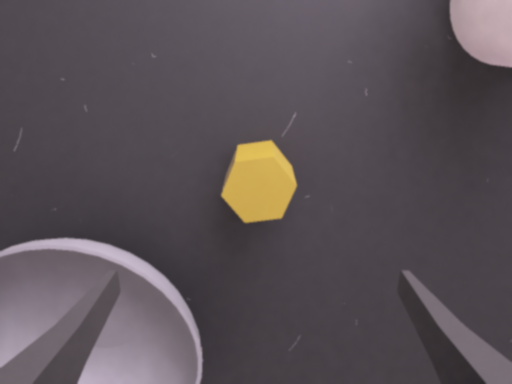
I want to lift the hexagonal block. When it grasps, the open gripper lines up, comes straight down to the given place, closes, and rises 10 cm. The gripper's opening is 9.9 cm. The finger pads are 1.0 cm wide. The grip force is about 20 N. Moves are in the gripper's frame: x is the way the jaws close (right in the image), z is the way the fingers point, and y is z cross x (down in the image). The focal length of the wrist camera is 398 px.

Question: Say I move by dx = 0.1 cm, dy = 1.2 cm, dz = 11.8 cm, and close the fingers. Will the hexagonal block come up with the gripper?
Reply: No.

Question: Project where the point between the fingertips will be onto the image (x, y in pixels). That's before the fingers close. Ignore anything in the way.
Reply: [259, 192]

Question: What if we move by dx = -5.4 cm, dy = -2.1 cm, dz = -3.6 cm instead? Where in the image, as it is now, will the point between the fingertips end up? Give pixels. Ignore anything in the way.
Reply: [44, 290]

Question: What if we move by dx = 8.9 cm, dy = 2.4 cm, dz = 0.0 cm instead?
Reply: [496, 334]
